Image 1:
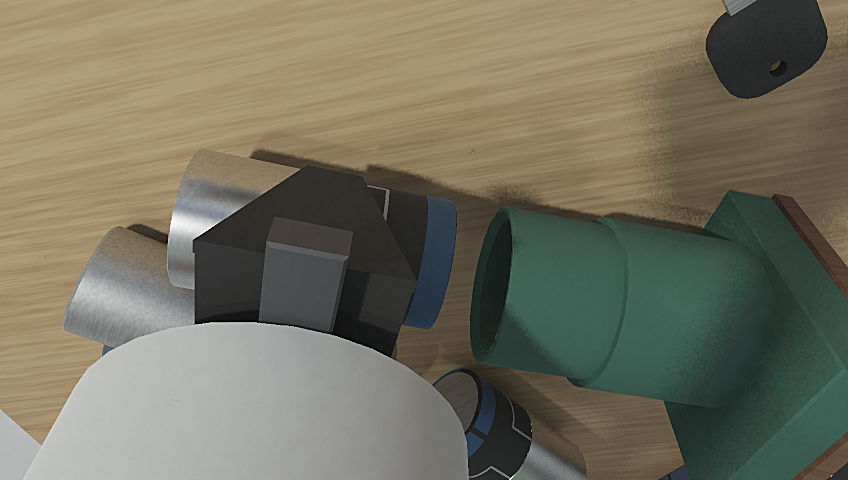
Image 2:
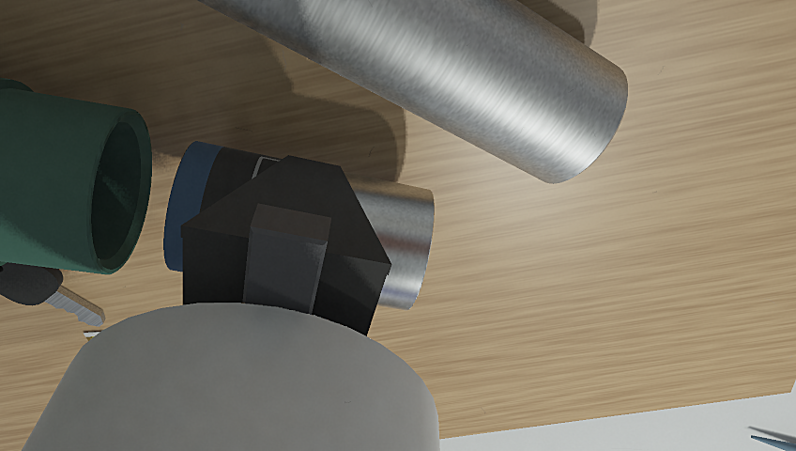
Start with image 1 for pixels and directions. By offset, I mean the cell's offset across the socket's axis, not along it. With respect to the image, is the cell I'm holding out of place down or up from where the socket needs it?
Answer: up

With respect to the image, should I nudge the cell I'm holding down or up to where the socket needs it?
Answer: down

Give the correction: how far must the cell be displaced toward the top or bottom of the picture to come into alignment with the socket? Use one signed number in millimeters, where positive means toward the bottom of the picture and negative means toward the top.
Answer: +3 mm

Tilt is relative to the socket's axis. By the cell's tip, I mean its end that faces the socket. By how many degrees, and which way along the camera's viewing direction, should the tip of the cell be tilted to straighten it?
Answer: 2° toward the camera

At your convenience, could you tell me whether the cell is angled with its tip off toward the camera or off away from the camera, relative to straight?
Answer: Away

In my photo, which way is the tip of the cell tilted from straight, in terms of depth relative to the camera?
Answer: Away from the camera
